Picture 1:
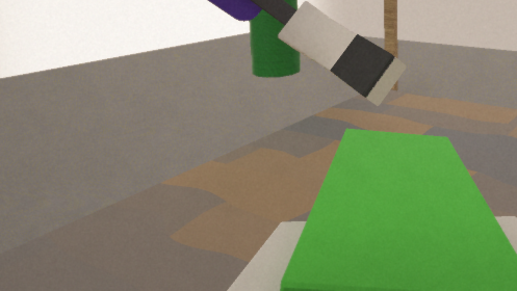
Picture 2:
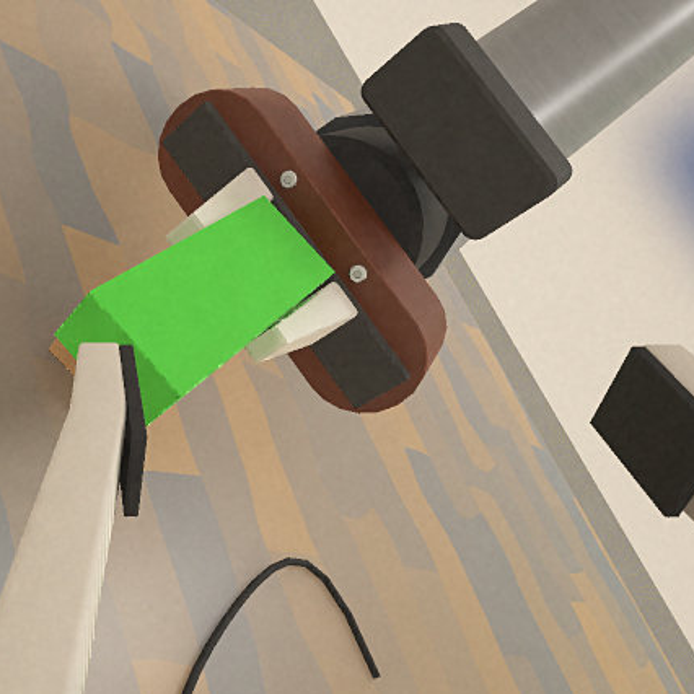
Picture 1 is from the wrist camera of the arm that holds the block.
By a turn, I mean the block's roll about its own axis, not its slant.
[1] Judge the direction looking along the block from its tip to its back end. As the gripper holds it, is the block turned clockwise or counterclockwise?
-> Counterclockwise
